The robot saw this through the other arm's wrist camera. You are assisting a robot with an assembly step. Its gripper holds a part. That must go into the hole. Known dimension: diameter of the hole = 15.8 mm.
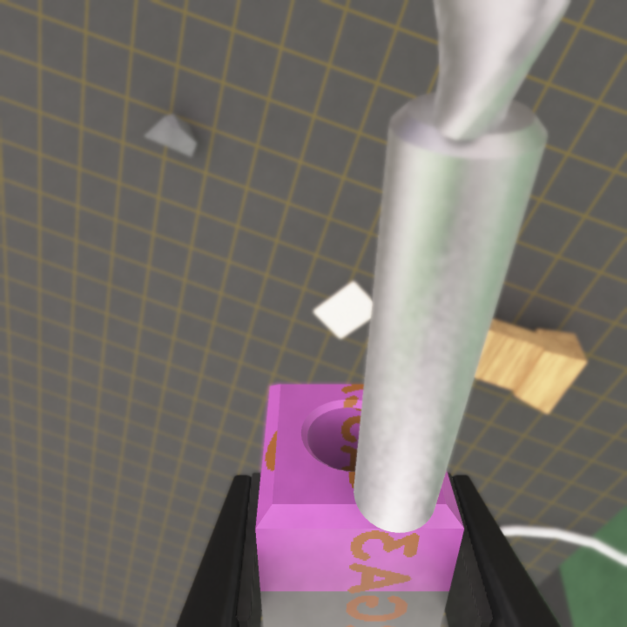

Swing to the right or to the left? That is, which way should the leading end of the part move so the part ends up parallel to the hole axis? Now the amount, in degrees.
right, 1°
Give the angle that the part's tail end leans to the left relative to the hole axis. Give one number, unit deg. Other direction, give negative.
-1
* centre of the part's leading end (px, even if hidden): x=393, y=497
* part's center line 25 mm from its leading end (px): x=415, y=386
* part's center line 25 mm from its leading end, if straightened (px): x=410, y=362
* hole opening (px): x=352, y=432
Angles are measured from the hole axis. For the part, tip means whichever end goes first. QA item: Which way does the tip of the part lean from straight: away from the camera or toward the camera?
The tip leans 10° away from the camera.
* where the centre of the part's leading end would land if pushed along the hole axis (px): x=393, y=501
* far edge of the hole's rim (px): x=356, y=403
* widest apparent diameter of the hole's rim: 90 px
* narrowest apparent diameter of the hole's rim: 63 px
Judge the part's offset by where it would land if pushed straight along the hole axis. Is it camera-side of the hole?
Yes.
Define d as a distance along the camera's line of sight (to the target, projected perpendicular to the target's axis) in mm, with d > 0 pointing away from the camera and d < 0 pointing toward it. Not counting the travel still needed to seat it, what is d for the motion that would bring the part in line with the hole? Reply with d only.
13.7
